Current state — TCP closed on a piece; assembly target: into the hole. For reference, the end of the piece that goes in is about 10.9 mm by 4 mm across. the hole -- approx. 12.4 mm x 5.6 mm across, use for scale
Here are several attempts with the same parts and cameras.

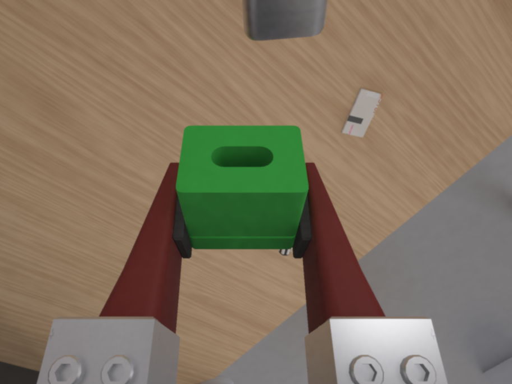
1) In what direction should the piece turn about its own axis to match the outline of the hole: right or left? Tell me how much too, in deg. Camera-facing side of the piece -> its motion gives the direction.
1.2° left
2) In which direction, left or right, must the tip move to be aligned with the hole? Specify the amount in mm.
6 mm left

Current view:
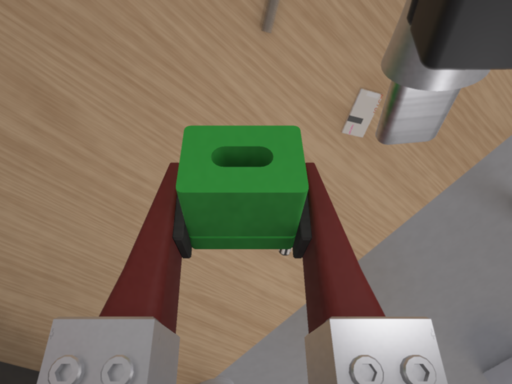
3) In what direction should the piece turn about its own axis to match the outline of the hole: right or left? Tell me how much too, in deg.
0.1° right
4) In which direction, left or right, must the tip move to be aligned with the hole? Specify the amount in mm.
29 mm left
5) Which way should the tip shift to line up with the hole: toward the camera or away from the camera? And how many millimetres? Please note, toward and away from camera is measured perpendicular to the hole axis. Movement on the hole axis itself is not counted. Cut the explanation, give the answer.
11 mm toward

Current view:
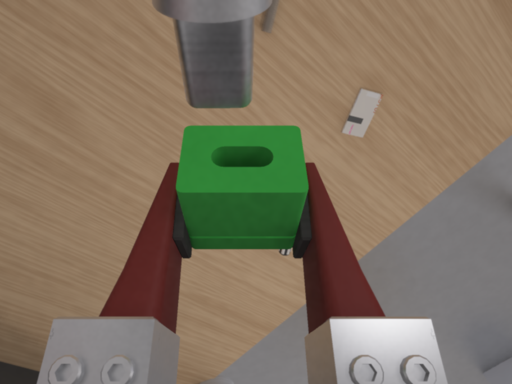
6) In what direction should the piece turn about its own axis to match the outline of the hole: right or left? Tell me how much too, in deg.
0.7° left
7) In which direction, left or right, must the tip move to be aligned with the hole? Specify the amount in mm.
4 mm right

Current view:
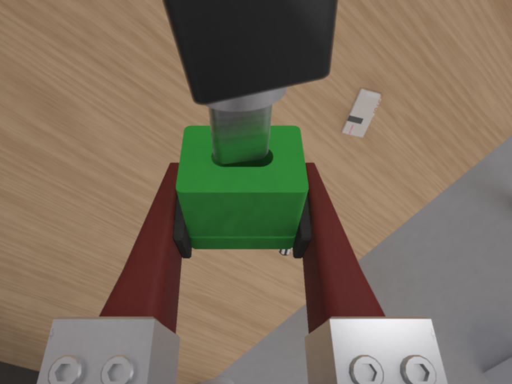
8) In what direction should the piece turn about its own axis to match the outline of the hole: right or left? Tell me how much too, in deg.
10.2° left
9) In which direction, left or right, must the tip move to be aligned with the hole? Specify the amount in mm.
0 mm
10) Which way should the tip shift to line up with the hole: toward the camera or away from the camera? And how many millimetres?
0 mm

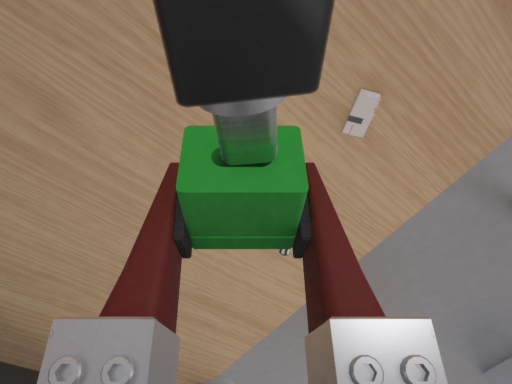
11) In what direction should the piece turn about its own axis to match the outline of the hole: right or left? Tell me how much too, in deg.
1.6° left
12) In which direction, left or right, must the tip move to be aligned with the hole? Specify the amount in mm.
1 mm left
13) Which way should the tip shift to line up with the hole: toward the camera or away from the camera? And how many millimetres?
1 mm away

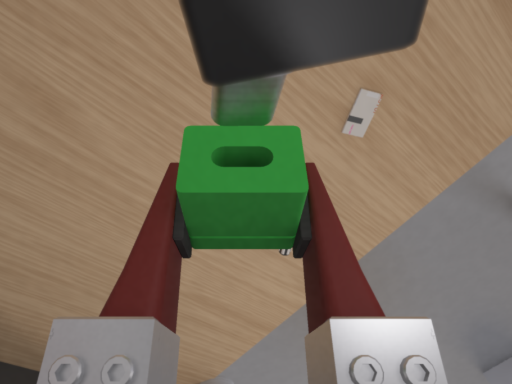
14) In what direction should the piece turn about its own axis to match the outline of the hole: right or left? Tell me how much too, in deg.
5.9° left
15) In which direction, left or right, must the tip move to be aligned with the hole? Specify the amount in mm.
0 mm
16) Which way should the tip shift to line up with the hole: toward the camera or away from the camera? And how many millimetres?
0 mm
